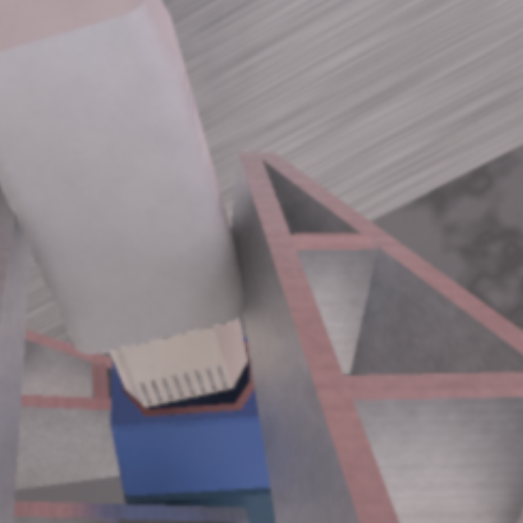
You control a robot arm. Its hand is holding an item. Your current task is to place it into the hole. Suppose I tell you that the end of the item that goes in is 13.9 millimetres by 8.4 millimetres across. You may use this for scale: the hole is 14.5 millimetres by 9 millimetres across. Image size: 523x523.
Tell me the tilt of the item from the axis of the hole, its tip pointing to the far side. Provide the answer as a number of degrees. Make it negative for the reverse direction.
0

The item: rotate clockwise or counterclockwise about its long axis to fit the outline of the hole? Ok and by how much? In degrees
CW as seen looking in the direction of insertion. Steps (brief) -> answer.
Across its tip, its midline runs from [125, 384] to [247, 356]
Matched to the hole, that would run from [125, 382] to [247, 358]
So it's rolled about 2° counterclockwise
Answer: Clockwise, 2°

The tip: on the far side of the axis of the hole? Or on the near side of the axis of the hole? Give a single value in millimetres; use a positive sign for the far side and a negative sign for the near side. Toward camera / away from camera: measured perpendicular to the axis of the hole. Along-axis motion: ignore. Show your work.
Tip at [185, 370], hole at [190, 378]
Gap along the axis ≈ 7.2 mm
Pushed straight in, it lands at [190, 413]
Its miss has a component of 35.0 px to the near side
Scale that way ≈ 6.42 px/mm
Offset = 35.0 / 6.42 = 5.5 mm
Answer: -5.5
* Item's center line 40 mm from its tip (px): [70, 56]
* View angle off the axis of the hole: 43°
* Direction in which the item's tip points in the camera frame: [0.29, 0.76, 0.58]
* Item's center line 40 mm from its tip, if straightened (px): [151, 41]
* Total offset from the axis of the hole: 5.5 mm
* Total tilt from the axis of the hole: 10°
